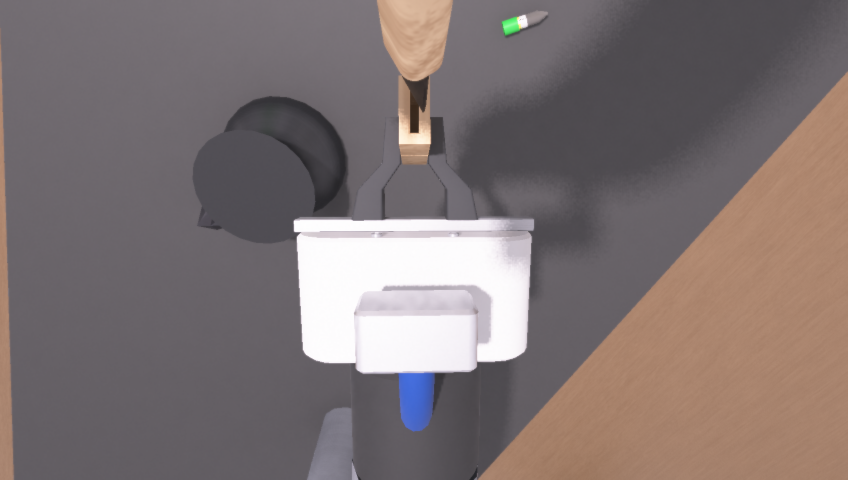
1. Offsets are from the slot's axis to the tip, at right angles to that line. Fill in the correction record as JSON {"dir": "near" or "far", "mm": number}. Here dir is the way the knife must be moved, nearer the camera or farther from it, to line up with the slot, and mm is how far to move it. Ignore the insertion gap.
{"dir": "near", "mm": 5}
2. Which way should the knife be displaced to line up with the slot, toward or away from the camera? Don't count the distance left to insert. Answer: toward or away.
toward
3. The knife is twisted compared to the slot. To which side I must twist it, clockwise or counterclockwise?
Clockwise
